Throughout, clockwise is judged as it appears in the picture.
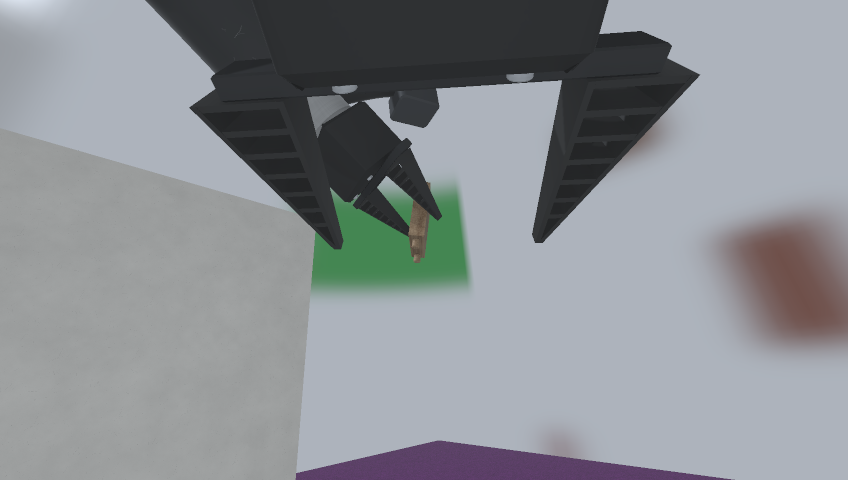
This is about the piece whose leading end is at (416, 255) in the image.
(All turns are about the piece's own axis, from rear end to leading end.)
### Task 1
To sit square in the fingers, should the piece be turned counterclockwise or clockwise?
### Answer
Clockwise

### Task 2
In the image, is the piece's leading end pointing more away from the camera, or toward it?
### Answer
Toward
